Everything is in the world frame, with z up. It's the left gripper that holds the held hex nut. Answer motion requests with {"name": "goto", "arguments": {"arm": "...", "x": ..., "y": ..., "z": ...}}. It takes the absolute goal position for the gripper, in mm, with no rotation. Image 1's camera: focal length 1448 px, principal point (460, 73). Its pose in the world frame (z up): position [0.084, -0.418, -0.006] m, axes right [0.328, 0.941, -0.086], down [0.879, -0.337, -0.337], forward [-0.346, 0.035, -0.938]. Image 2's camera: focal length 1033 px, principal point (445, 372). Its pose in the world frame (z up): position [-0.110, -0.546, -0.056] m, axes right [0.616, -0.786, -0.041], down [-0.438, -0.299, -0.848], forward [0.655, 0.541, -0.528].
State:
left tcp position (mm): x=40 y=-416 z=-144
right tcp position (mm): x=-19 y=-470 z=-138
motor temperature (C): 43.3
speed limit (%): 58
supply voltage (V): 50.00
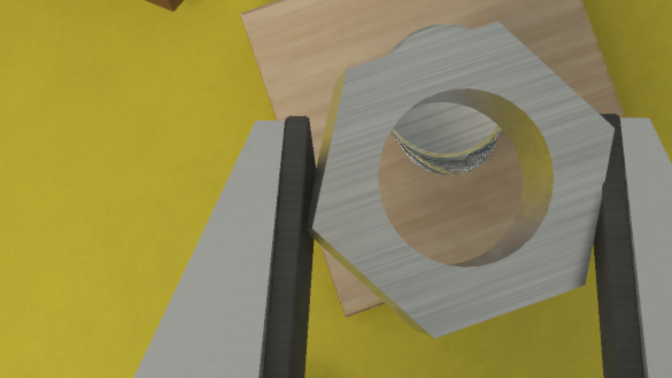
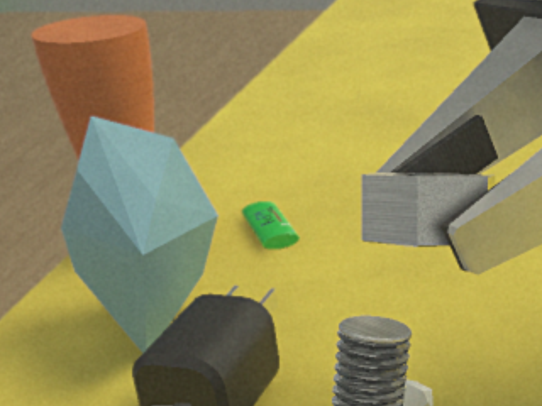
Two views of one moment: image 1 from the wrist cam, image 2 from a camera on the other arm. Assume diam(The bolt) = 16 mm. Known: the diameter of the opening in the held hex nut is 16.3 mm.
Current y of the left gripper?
-416
